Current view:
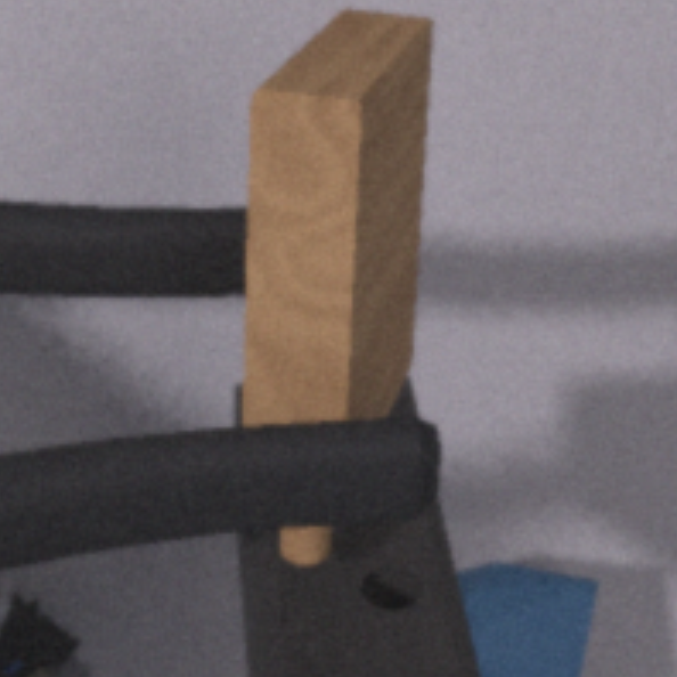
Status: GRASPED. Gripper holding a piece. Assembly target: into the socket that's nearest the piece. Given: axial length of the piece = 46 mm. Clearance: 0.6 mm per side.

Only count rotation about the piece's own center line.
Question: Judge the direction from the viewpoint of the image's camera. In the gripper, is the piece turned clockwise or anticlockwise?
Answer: Clockwise
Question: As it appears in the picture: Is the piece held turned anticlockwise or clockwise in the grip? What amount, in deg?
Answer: Clockwise, 21°
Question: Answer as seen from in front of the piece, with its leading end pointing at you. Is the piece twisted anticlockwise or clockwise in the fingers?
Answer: Anticlockwise
